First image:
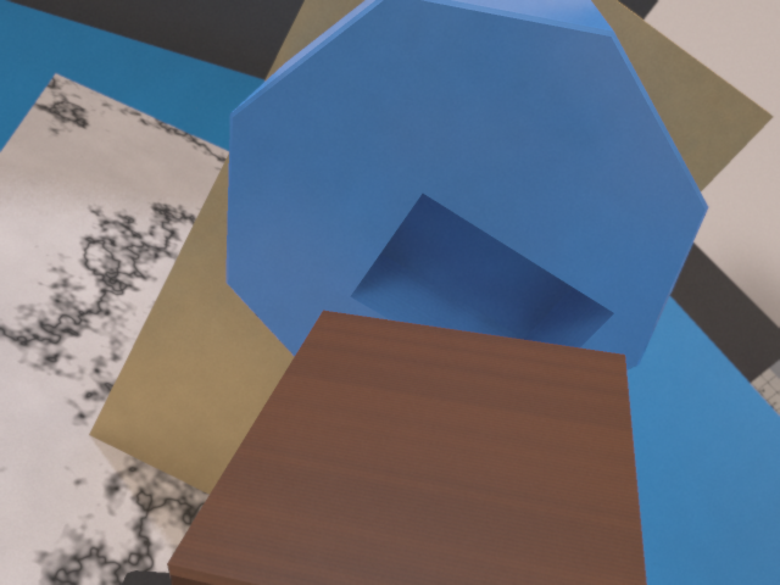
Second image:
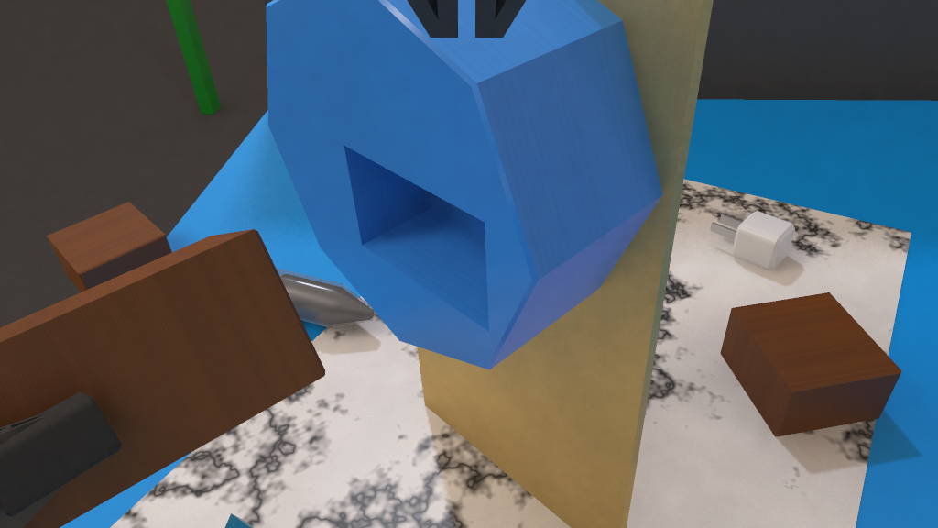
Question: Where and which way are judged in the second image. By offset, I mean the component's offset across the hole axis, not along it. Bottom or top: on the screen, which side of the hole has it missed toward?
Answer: top
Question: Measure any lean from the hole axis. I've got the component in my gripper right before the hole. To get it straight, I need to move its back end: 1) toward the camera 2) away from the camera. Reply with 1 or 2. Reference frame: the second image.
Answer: 1
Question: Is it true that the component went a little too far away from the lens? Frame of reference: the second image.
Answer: Yes
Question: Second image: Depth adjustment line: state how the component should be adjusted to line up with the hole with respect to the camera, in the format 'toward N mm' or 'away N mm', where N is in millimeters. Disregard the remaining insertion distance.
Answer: toward 2.2 mm
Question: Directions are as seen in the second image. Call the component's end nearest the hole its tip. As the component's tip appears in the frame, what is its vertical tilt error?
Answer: Tip tilted down
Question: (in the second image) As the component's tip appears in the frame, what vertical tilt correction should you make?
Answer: Tip tilted up
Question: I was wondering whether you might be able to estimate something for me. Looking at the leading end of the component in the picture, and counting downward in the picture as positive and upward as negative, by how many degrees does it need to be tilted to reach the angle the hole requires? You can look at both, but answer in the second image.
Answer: -2°
